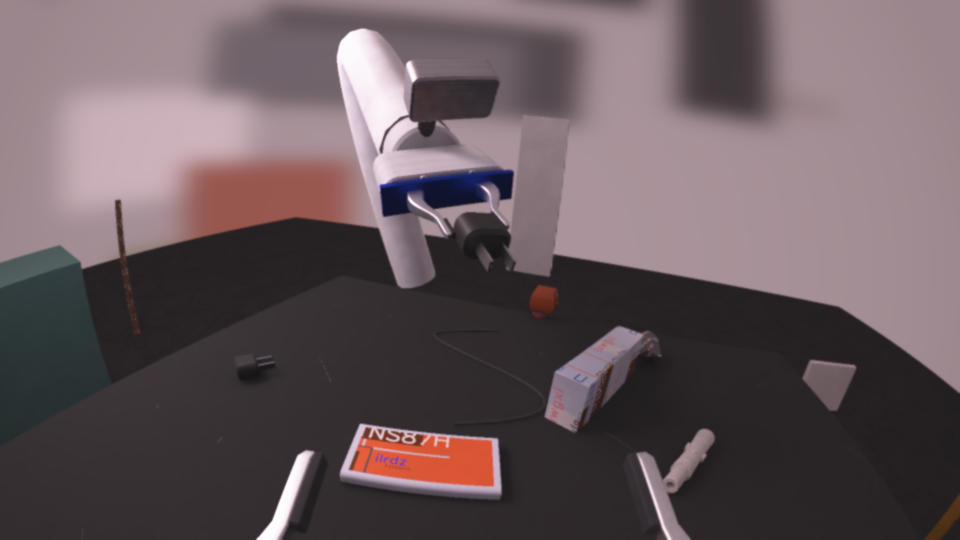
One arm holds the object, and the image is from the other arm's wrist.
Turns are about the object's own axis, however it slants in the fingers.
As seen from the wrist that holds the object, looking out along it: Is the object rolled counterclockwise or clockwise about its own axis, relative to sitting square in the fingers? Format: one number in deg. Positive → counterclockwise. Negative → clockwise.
11

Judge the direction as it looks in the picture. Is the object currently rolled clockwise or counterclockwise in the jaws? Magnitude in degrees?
Clockwise, 11°

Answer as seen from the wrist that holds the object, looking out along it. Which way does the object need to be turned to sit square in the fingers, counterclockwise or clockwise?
Clockwise
